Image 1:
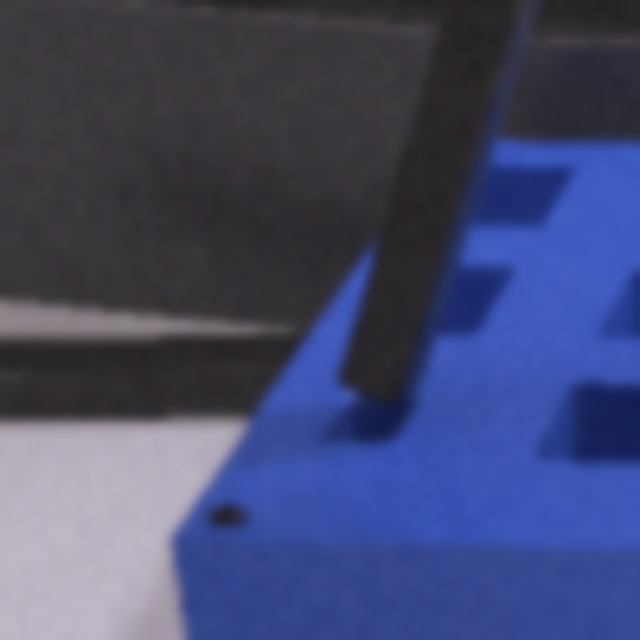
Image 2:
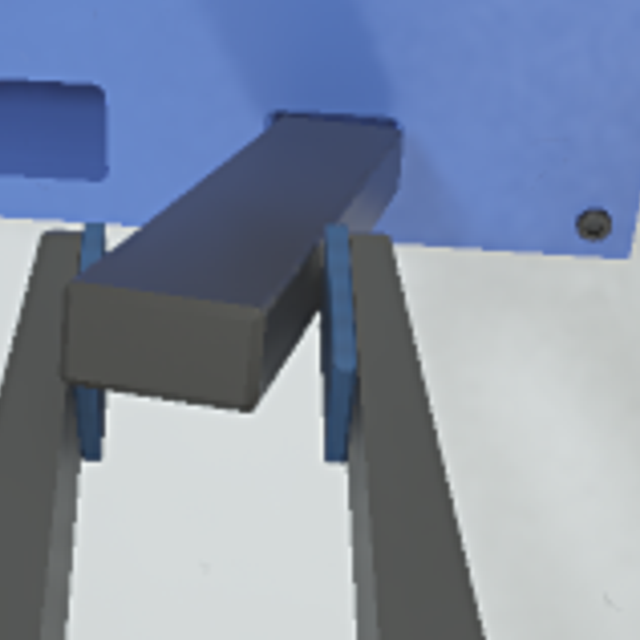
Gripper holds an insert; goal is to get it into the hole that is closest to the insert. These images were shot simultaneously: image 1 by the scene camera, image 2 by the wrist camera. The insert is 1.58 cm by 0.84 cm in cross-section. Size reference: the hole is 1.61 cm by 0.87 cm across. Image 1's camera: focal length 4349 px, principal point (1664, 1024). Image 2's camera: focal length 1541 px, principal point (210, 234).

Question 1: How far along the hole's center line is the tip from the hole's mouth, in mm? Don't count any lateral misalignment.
4.6 mm

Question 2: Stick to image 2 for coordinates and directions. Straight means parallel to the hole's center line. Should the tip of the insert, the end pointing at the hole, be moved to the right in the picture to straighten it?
No

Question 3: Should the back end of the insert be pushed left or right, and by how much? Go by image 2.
Right, 9°

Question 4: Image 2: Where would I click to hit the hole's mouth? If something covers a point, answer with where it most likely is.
(332, 148)

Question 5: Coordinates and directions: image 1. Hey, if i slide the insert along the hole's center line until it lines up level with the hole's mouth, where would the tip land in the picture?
(382, 419)

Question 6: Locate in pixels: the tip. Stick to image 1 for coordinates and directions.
(378, 385)

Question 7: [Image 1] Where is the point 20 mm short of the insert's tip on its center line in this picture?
(423, 238)

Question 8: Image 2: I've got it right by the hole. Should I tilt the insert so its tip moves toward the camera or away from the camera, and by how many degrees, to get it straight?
Tip toward the camera, 20°

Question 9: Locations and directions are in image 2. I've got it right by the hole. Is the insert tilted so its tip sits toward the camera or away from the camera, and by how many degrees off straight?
Tip away from the camera, 20°

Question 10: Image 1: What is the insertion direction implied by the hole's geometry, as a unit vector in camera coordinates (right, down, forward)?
[-0.03, 0.87, 0.49]

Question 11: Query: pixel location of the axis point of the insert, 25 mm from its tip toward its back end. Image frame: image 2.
(301, 194)

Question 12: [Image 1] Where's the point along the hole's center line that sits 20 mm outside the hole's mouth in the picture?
(350, 266)

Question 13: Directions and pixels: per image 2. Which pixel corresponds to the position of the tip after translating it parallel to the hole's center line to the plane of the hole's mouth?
(340, 135)

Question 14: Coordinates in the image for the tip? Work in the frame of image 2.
(339, 154)

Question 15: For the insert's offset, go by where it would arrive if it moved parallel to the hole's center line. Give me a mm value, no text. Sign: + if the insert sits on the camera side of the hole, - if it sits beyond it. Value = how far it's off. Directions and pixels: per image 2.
2.1

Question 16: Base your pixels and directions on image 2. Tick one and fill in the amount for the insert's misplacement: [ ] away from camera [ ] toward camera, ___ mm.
Toward camera, 2.1 mm

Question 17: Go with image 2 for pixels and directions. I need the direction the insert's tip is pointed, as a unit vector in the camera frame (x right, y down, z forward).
[0.25, -0.23, 0.94]

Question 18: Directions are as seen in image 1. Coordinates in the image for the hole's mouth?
(368, 416)

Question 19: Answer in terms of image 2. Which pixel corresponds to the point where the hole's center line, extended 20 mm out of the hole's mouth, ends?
(325, 235)
